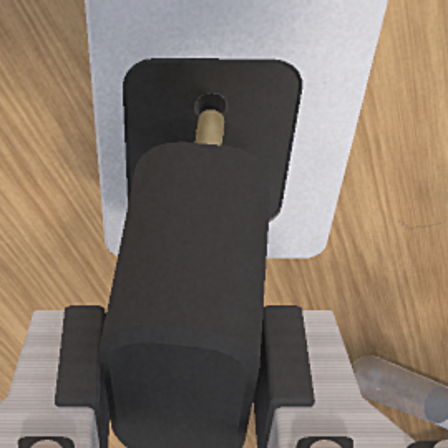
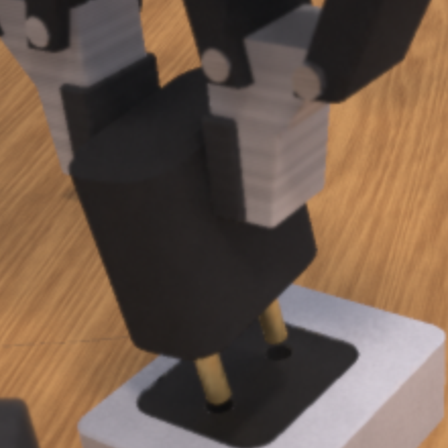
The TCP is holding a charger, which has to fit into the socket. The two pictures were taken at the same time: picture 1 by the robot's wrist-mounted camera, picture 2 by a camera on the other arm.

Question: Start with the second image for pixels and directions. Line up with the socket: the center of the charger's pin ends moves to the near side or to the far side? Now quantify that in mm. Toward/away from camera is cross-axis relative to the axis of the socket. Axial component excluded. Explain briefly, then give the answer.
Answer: The second image: leading end at [249, 368], socket at [249, 376]
The first image: leading end at [209, 159], socket at [208, 151]
Let g be the gap along the axis, d the offset away from the second image's camera, and s the offset to the right in the second image
s ≈ 0.1 mm
In the second image it looks 1.6 mm out along the axis: 0.82 g + 0.58 d = 1.6
In the first image it looks 1.3 mm out along the axis: 0.63 g - 0.65 d - 0.44 s = 1.3
Solving: g = 2.0 mm, d = -0.1 mm
=> far side, 0.1 mm
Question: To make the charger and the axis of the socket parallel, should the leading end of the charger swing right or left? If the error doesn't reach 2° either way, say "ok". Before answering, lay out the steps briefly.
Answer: Leading end at [249, 368]
50 mm back along its center line: [174, 117]
If it were straight, that would be at [220, 110]
The difference has a component of 46.6 px left
At about 6.29 px/mm, that's 46.6 / 6.29 = 7.4 mm
Its rear end leans asin(7.4 / 50) = 9° that way, so its leading end points right
=> left
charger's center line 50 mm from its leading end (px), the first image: [177, 405]
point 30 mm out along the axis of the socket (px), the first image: [214, 274]
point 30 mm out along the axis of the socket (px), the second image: [233, 234]
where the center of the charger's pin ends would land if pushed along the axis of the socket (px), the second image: [250, 377]
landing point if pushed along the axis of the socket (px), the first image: [209, 152]
